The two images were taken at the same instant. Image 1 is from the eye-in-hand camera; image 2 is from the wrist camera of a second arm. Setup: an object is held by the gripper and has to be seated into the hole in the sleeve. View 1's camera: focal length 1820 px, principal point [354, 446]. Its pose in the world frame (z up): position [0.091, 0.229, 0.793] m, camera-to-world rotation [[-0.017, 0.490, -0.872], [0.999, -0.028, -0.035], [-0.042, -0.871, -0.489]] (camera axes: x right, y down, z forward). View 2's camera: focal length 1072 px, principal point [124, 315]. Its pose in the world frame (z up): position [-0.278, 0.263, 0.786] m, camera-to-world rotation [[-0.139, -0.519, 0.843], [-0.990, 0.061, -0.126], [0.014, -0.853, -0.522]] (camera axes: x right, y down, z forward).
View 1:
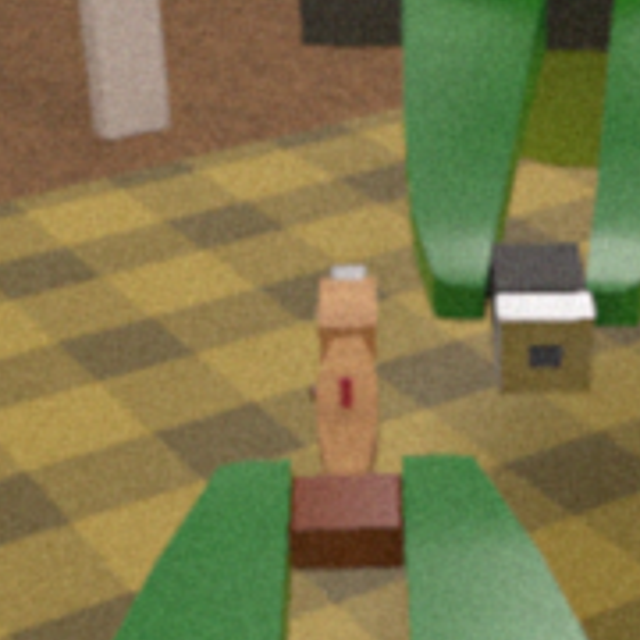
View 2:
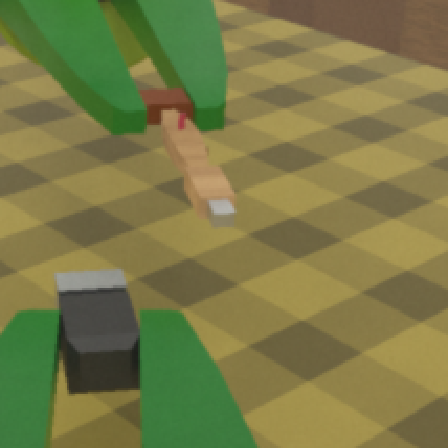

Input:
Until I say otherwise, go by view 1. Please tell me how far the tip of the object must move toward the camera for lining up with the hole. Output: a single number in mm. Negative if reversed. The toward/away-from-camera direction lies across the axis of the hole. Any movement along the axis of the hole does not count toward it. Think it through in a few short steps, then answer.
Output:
View 1: tip at [348, 277], hole at [545, 356]
View 2: tip at [224, 220], hole at [88, 297]
Let g be the gap along the axis, d the offset away from view 1's camera, and s the offset to the right in view 1
s ≈ -23.8 mm
In view 1 it looks -13.3 mm out along the axis: 0.48 g + 0.87 d + 0.09 s = -13.3
In view 2 it looks 8.0 mm out along the axis: 0.49 g - 0.85 d + 0.2 s = 8.0
Solving: g = 1.9 mm, d = -13.9 mm
=> -13.9
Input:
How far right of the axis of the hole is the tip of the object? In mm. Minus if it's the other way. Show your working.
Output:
Tip at [348, 277], hole at [545, 356]
Gap along the axis ≈ 2.1 mm
Pushed straight in, it lands at [348, 269]
Its miss has a component of 191.0 px left
Scale that way ≈ 8.04 px/mm
Offset = 191.0 / 8.04 = 23.8 mm
=> -23.8
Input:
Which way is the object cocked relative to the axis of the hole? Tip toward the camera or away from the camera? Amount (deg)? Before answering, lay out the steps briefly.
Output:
If it were straight, the object would be seen about 26° from end-on
It's seen about 24° from end-on
Its rear end leans 26 - 24 = 2° toward the camera, so its tip points away from the camera
=> away, 2 degrees
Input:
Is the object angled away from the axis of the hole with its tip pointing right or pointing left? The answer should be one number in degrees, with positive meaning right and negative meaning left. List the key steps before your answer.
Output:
Tip at [348, 277]
50 mm back along its center line: [347, 484]
If it were straight, that would be at [339, 498]
The difference has a component of 9.8 px right
At about 10.15 px/mm, that's 9.8 / 10.15 = 1.0 mm
Its rear end leans asin(1.0 / 50) = 1° that way, so its tip points left
=> -1
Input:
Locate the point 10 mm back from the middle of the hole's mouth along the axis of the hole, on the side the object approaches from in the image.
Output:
[551, 395]
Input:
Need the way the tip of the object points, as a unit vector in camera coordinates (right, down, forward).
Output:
[0.00, -0.49, 0.87]
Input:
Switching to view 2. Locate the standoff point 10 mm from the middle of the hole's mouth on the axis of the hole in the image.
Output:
[82, 272]
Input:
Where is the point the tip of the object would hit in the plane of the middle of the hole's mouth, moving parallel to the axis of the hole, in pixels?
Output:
[227, 225]
